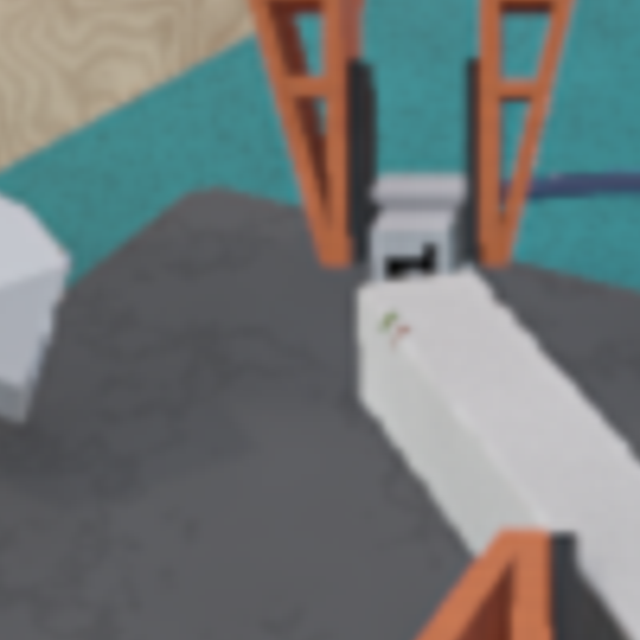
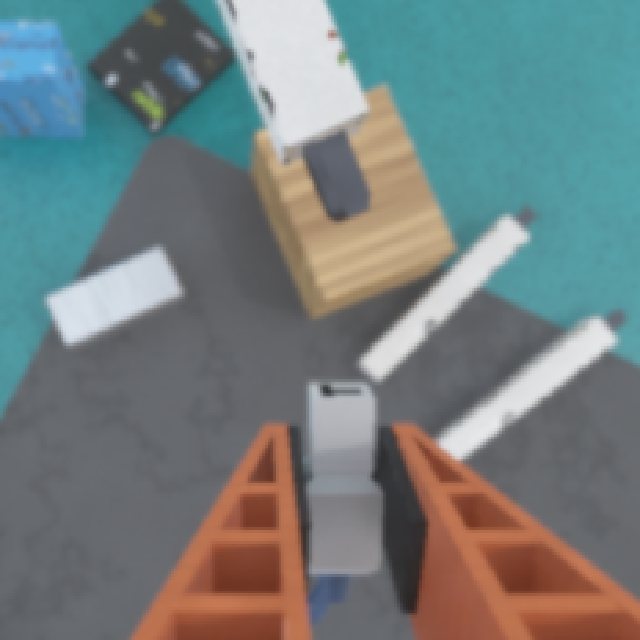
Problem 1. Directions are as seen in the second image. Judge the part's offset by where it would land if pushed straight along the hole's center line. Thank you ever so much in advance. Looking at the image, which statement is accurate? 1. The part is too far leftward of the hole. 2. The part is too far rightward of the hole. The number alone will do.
2

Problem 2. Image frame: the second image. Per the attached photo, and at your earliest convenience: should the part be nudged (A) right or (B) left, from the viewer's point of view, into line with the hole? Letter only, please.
B

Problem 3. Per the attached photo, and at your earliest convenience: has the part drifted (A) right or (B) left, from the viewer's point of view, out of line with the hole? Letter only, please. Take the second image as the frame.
A

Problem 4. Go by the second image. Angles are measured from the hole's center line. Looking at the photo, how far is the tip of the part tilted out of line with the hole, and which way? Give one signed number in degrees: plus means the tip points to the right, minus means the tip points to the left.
24°

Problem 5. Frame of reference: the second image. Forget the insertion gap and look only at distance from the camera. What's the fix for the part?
Move it away from the camera.

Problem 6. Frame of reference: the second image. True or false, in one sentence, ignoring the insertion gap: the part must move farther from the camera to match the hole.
True, it must move farther from the camera.

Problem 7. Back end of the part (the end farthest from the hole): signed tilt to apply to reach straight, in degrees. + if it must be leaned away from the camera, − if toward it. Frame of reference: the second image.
-6°

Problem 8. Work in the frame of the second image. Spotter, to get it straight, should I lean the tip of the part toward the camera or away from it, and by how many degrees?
Away from the camera, 6°

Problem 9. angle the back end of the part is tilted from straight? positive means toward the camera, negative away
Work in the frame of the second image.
-6°
